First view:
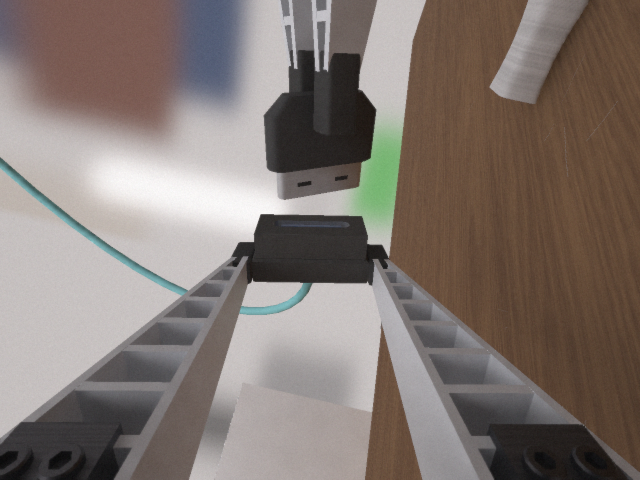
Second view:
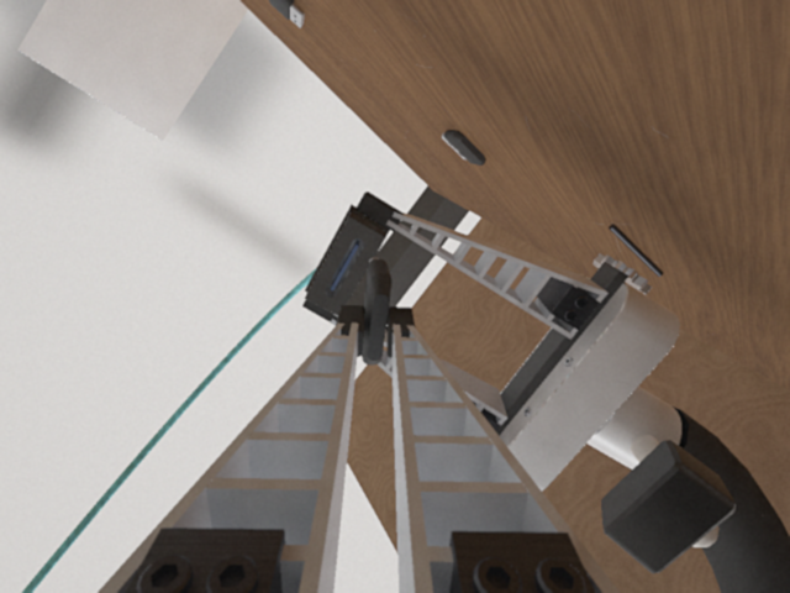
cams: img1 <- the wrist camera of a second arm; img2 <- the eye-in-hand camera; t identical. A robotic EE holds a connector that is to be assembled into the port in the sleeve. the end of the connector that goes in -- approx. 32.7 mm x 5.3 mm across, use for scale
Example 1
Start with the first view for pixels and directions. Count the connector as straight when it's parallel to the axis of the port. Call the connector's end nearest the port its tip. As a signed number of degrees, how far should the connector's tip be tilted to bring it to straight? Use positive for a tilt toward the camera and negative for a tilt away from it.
+6°
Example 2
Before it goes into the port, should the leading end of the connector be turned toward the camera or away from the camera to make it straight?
toward
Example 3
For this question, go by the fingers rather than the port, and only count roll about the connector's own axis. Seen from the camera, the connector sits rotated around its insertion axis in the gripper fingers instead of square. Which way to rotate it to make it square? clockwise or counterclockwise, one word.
counterclockwise
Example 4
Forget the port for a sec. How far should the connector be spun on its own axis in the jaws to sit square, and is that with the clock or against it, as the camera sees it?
5 degrees against the clock
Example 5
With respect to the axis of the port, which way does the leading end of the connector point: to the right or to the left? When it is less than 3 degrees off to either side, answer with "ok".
ok
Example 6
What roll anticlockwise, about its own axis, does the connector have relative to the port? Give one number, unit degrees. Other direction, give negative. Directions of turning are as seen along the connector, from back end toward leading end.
23
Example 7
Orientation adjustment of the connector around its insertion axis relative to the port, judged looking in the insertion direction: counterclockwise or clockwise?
clockwise
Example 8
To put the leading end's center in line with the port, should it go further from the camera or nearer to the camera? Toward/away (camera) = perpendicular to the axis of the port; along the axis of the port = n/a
Further
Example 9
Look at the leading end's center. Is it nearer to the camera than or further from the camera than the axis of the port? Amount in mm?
Nearer, 13.9 mm
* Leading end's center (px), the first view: (319, 190)
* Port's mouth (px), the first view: (311, 224)
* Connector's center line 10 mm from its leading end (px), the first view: (320, 165)
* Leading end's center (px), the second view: (371, 292)
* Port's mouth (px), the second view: (344, 268)
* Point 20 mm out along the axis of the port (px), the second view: (340, 282)
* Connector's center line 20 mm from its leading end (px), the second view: (375, 312)
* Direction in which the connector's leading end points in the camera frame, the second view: [-0.12, -0.40, 0.91]
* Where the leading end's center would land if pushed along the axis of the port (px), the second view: (372, 277)
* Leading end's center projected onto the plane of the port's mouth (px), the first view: (318, 239)
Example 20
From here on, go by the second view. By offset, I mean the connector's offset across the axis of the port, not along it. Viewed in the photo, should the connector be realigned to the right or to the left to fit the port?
Left
